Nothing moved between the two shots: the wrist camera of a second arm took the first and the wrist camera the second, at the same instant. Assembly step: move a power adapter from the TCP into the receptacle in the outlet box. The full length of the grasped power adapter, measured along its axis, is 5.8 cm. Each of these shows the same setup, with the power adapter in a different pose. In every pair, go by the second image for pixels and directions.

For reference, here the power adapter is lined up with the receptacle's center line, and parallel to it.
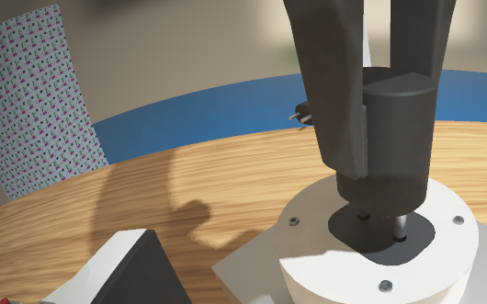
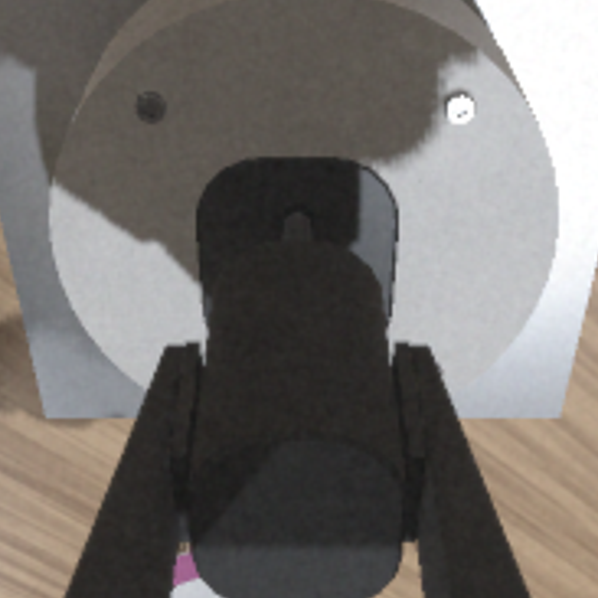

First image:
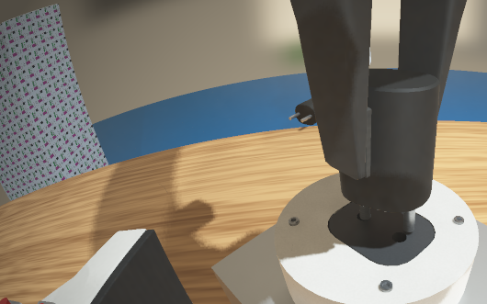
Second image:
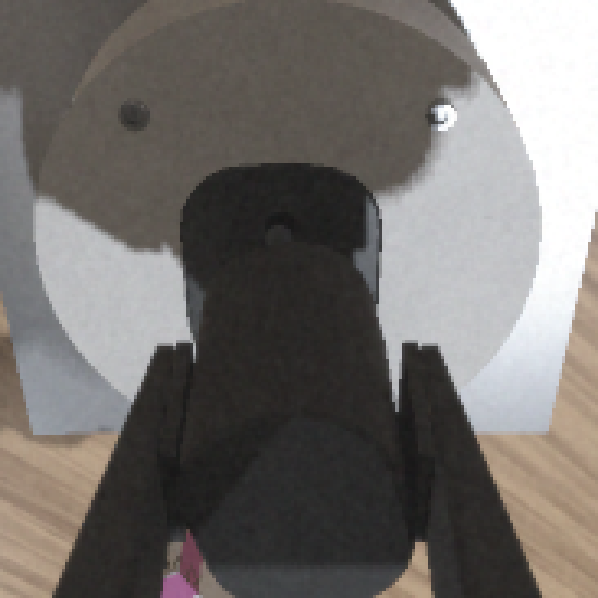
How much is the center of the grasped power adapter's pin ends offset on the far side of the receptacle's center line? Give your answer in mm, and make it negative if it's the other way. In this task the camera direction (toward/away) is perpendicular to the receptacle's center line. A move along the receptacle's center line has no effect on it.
0.9
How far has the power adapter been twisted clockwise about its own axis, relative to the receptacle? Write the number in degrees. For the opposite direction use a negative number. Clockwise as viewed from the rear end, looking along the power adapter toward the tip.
-17
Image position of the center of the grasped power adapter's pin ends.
(295, 285)
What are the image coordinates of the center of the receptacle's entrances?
(281, 278)

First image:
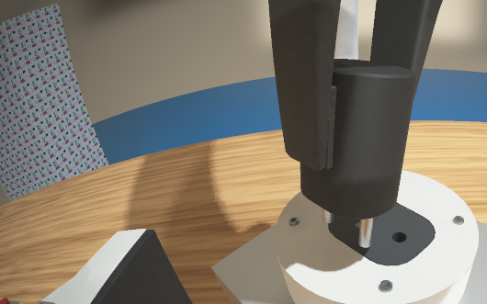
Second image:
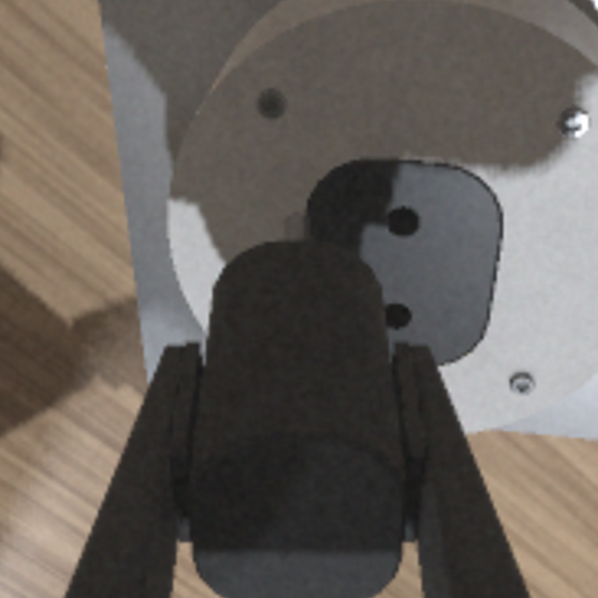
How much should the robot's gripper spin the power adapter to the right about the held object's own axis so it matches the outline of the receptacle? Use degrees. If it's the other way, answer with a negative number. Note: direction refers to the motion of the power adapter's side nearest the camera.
0
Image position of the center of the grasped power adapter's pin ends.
(297, 273)
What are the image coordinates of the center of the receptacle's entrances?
(399, 270)

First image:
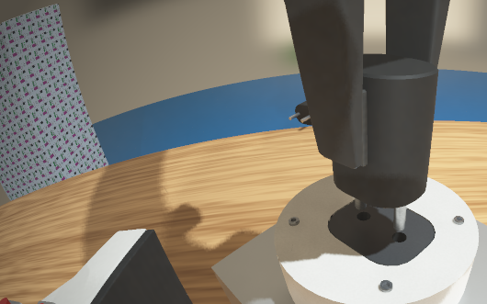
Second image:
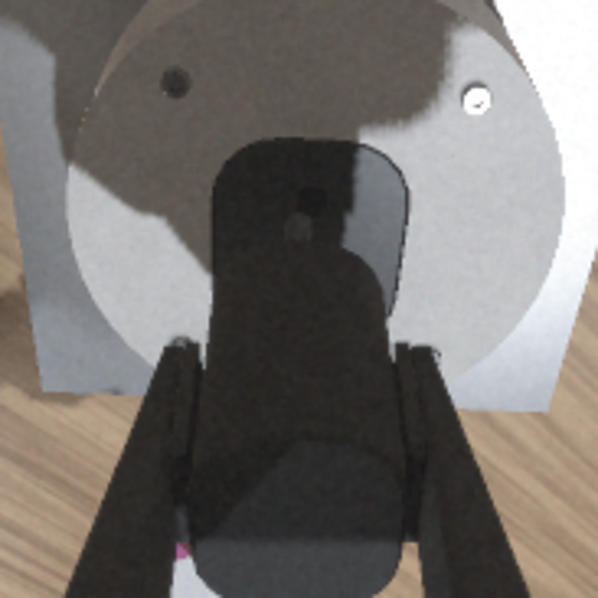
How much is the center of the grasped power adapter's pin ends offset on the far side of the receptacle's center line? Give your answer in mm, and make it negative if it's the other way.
0.6
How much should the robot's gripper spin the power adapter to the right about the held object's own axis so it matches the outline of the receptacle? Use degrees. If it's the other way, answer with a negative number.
2
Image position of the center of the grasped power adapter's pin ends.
(297, 273)
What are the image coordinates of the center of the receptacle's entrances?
(307, 251)

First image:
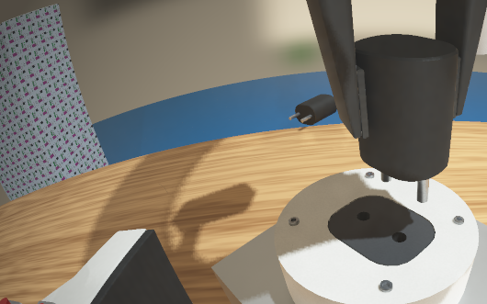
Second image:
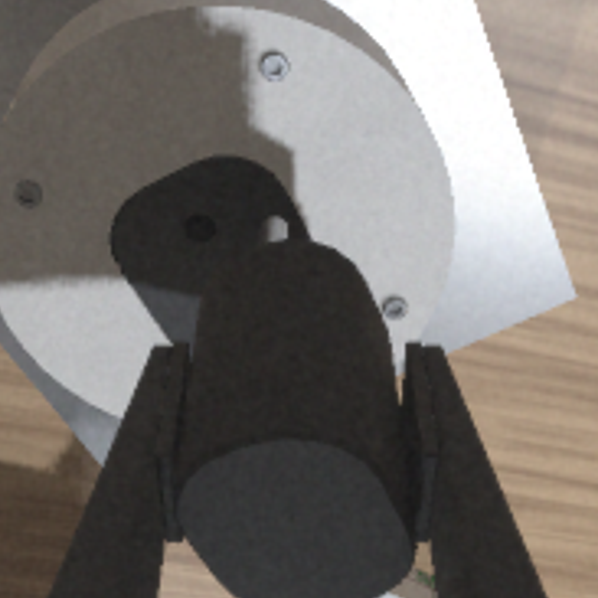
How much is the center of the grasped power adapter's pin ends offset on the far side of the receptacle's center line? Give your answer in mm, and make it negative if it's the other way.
-4.4
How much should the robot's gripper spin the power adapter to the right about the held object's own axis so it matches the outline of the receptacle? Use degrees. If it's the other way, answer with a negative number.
-3
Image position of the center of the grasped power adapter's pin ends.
(297, 273)
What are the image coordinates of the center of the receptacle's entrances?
(225, 271)

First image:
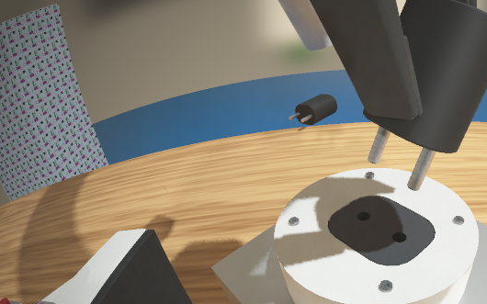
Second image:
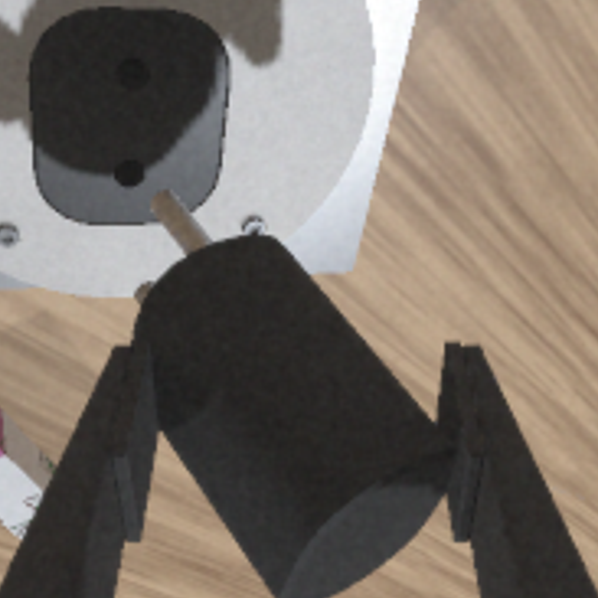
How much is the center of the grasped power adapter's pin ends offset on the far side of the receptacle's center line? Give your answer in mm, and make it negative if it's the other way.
4.8
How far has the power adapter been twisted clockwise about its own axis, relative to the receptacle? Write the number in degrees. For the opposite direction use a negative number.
3
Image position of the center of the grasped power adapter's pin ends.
(152, 246)
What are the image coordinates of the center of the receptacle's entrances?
(131, 126)
